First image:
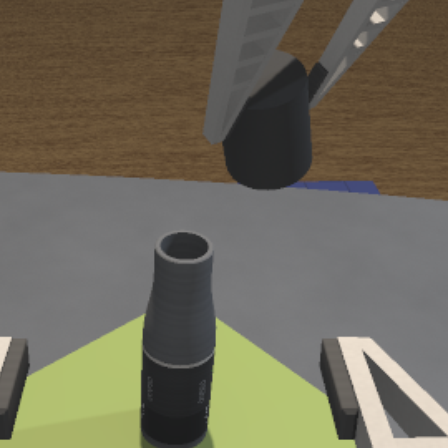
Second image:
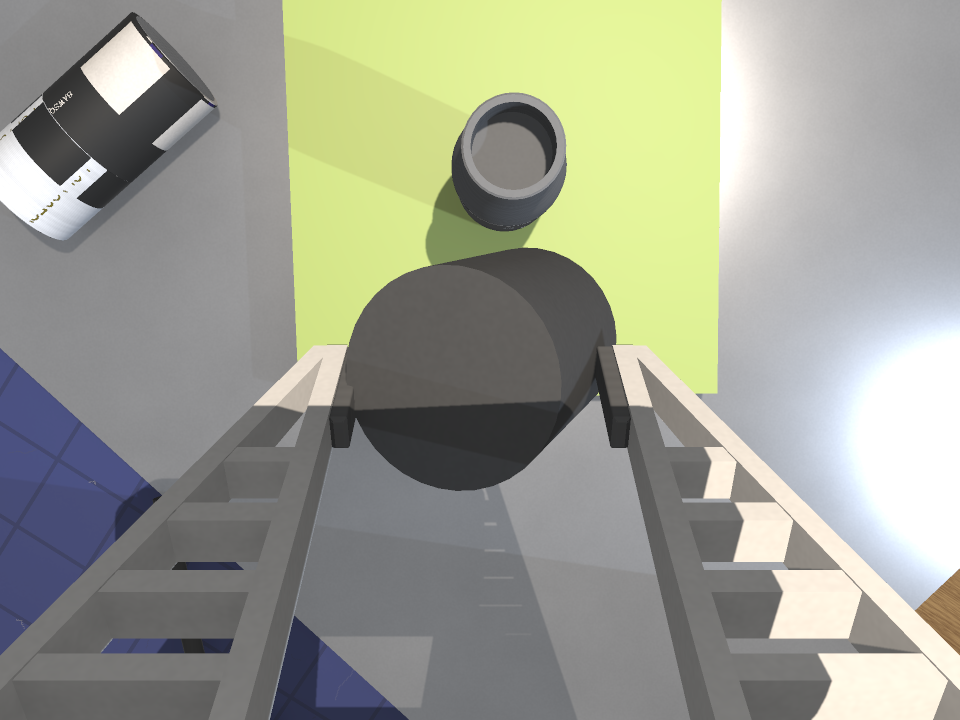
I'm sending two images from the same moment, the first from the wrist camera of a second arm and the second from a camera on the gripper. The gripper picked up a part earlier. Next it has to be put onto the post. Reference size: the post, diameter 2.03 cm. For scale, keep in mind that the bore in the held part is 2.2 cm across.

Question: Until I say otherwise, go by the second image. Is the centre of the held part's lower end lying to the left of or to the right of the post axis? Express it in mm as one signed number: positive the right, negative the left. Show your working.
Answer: Leading end at [528, 336], post at [513, 146]
Gap along the axis ≈ 48.5 mm
Pushed straight on, it lands at [516, 315]
Its miss has a component of 4.0 px to the right
Scale that way ≈ 5.15 px/mm
Offset = 4.0 / 5.15 = 0.8 mm
Final answer: 0.8
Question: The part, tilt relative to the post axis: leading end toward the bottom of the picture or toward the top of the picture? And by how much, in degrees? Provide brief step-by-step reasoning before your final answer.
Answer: Leading end at [528, 336]
30 mm back along its center line: [453, 378]
If it were straight, that would be at [541, 360]
The difference has a component of 19.4 px toward the bottom of the picture
At about 9.01 px/mm, that's 19.4 / 9.01 = 2.2 mm
Its rear end leans asin(2.2 / 30) = 4° that way, so its leading end points toward the top of the picture
Final answer: up, 4°
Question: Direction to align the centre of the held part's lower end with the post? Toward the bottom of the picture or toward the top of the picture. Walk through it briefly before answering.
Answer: Leading end at [528, 336], post at [513, 146]
Gap along the axis ≈ 48.5 mm
Pushed straight on, it lands at [516, 315]
Its miss has a component of 169.6 px toward the bottom of the picture
Scale that way ≈ 5.2 px/mm
Offset = 169.6 / 5.2 = 32.6 mm
Final answer: up
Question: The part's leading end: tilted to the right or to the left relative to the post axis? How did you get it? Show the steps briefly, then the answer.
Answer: Leading end at [528, 336]
30 mm back along its center line: [453, 378]
If it were straight, that would be at [541, 360]
The difference has a component of 87.8 px to the left
At about 9.08 px/mm, that's 87.8 / 9.08 = 9.7 mm
Its rear end leans asin(9.7 / 30) = 19° that way, so its leading end points to the right
Final answer: right
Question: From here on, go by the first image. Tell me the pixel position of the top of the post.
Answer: [184, 245]
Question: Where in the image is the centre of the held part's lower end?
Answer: [269, 159]
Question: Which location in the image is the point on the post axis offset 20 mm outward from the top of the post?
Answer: [187, 196]
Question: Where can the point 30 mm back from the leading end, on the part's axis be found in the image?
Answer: [260, 81]
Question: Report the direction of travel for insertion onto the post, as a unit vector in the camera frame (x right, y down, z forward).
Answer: [-0.04, 0.75, 0.66]
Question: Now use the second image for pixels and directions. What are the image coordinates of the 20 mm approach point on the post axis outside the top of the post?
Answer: [517, 131]
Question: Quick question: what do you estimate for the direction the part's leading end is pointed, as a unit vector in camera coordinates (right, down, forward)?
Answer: [0.33, -0.18, 0.93]
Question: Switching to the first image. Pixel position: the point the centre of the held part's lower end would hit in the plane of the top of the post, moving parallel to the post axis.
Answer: [253, 290]
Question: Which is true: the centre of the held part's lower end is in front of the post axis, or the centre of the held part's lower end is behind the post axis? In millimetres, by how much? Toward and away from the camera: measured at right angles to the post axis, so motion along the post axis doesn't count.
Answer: in front, 21.9 mm
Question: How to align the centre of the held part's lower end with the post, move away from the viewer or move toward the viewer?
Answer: away
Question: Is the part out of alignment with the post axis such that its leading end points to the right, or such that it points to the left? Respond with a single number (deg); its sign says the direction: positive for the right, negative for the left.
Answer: 10
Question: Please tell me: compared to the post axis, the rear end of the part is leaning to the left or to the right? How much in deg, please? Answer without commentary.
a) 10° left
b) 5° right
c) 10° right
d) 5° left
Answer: a
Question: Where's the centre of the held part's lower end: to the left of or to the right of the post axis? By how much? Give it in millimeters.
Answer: right, 24.2 mm
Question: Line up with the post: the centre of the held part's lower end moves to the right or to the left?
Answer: left
